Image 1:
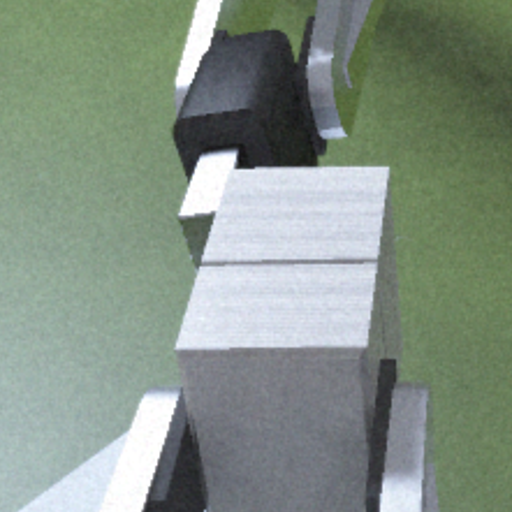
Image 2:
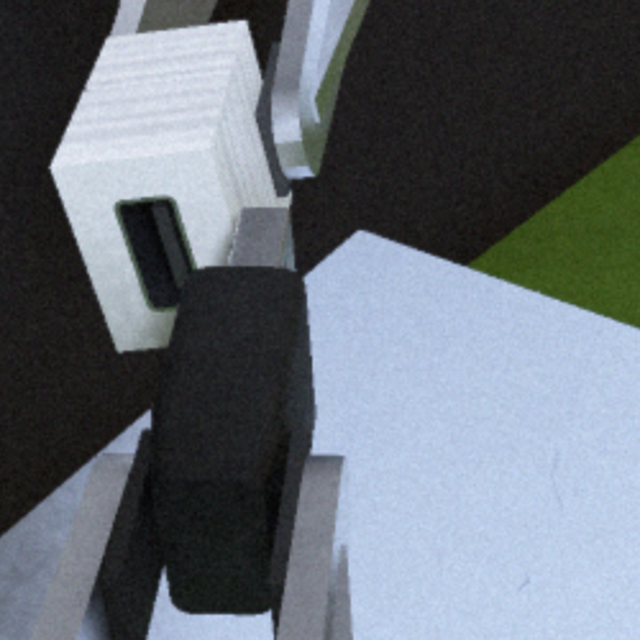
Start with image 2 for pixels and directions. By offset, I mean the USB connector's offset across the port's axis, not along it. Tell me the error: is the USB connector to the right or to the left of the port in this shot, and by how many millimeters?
To the right, 9.7 millimeters

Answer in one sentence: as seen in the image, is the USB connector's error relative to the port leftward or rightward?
Its error is rightward.

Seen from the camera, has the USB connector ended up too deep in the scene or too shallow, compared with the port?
Too shallow

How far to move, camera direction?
3.5 mm away from the camera.

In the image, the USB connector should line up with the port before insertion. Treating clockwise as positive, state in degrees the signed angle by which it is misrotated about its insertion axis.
+8°

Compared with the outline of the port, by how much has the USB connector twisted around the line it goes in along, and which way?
Clockwise, 8°.

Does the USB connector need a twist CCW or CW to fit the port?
It needs an 8° twist CCW.
